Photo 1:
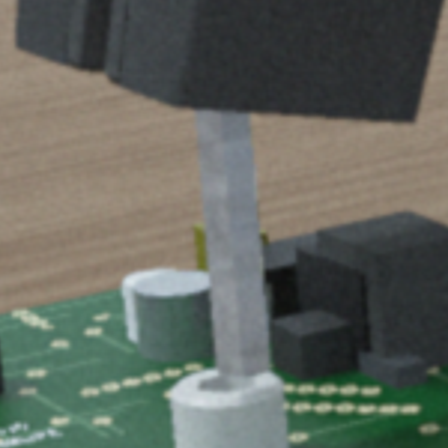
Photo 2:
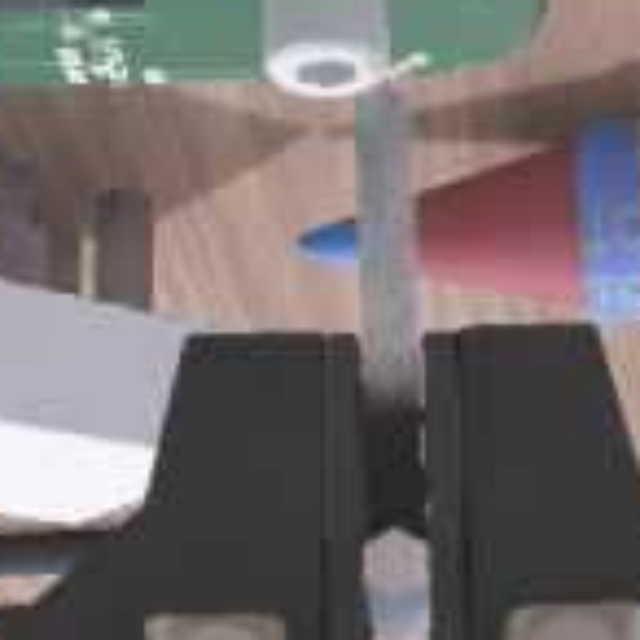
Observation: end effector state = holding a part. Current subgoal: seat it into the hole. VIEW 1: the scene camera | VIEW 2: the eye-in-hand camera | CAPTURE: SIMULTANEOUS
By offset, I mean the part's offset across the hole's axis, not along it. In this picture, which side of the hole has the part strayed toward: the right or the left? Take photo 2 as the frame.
It has strayed toward the right.
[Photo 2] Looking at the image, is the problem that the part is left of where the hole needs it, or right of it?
It's right of it.
